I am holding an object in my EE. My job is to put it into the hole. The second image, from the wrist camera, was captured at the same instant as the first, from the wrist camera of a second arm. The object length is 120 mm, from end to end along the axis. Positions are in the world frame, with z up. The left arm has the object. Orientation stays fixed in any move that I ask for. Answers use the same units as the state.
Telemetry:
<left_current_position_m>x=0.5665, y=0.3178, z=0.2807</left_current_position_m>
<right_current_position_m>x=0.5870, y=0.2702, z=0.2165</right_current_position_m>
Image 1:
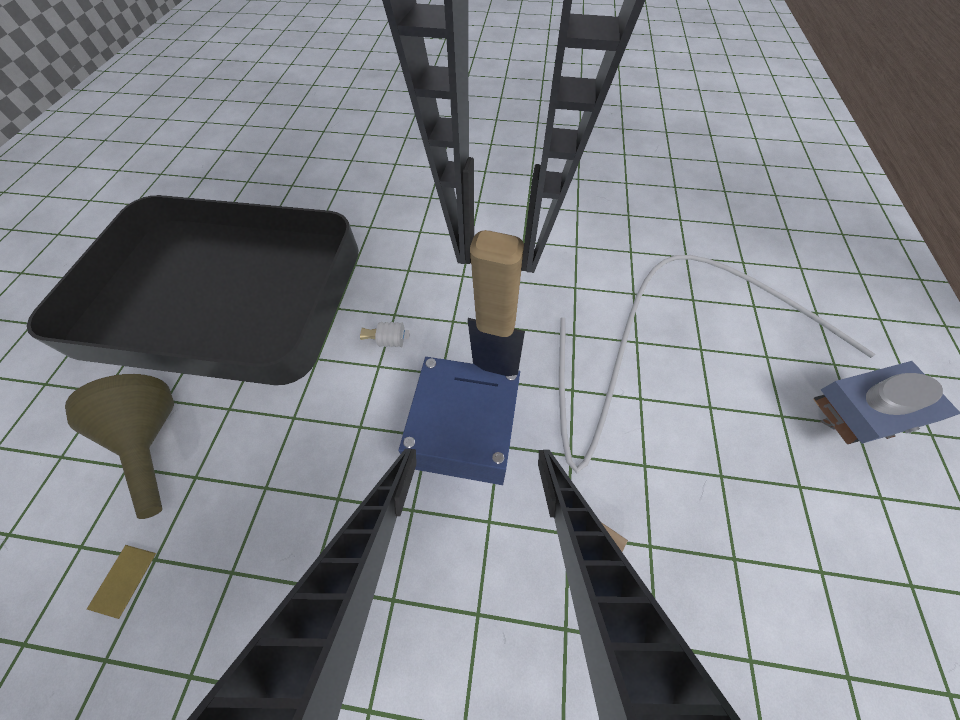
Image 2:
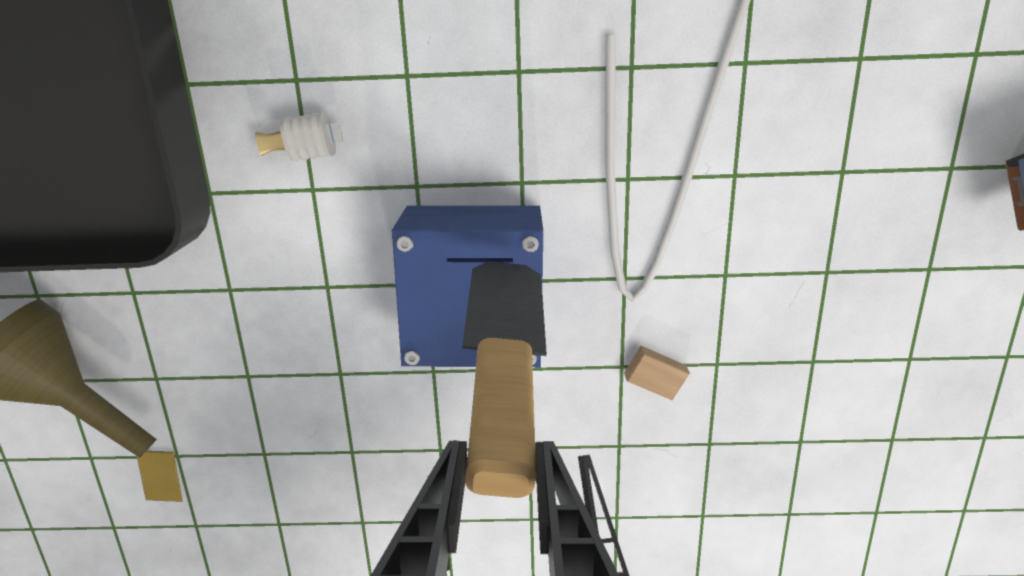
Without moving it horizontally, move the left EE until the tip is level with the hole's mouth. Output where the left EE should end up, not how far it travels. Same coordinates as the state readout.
x=0.5665, y=0.3178, z=0.2694
